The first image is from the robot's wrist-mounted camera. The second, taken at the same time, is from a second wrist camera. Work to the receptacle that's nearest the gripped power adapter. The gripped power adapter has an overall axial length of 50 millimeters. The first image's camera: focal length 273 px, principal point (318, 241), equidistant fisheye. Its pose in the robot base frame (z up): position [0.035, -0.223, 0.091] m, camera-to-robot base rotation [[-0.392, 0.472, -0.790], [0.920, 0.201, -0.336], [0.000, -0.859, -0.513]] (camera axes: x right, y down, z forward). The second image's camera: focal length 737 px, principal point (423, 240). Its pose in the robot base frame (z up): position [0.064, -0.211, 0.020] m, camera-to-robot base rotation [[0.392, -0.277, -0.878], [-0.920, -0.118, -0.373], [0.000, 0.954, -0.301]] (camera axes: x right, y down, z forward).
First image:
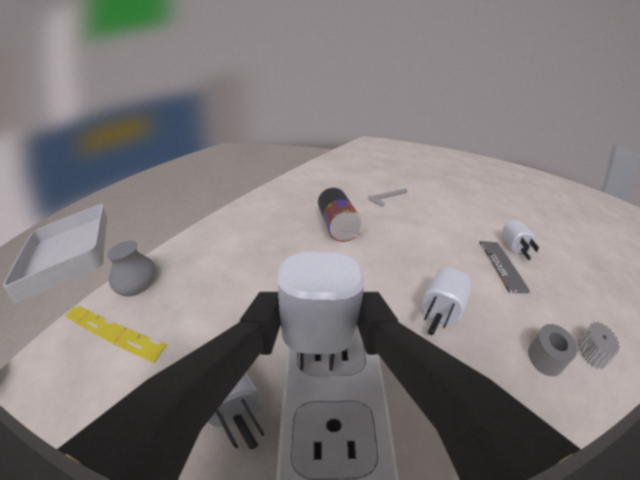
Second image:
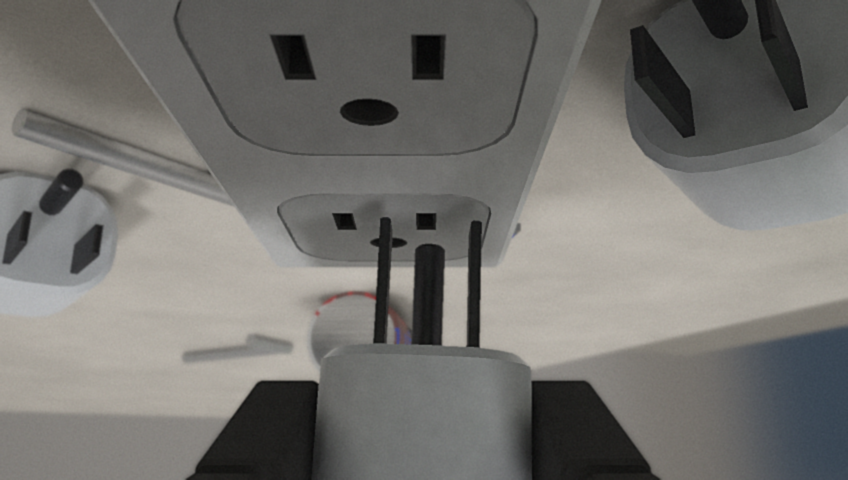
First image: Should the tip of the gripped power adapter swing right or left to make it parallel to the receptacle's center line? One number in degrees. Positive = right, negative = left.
2

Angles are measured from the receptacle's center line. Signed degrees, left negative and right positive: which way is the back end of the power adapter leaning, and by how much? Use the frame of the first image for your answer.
+2°

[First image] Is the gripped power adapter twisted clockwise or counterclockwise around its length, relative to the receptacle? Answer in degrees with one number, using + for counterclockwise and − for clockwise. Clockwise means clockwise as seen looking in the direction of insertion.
0

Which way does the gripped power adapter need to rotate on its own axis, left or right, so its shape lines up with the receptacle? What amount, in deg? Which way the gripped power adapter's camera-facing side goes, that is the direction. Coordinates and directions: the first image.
0 deg

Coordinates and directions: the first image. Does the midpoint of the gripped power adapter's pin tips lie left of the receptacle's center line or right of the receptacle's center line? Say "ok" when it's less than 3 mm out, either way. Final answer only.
left

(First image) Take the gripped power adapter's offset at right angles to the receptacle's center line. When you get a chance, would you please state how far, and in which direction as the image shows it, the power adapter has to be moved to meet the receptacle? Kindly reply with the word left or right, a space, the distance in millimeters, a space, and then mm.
right 7 mm

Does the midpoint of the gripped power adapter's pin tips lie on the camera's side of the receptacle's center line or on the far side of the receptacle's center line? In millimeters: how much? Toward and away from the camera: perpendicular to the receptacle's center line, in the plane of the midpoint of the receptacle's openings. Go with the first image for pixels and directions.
9 mm to the camera's side

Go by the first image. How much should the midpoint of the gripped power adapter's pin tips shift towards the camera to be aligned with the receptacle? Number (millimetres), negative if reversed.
-9

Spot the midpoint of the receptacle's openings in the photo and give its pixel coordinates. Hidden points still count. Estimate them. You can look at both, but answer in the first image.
(331, 346)

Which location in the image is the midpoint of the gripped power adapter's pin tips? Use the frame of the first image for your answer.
(316, 356)

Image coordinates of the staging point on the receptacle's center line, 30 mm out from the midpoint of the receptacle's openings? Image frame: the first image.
(333, 302)

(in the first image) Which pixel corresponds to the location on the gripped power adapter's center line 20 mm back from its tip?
(318, 328)

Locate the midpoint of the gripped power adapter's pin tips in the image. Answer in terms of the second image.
(430, 235)

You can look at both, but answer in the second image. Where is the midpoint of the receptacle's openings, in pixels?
(387, 232)

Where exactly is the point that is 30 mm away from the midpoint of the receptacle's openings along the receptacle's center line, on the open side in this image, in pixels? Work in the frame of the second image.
(384, 421)

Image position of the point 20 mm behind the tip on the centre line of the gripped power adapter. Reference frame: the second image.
(425, 369)

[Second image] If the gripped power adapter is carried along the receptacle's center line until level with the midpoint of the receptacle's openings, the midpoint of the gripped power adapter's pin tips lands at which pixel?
(430, 214)

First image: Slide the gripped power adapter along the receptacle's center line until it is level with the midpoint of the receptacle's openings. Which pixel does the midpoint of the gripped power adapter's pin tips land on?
(316, 360)

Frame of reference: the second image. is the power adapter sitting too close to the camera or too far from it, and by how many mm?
too close to the camera, 9 mm

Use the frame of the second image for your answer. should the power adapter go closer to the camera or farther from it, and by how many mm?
farther from the camera, 9 mm
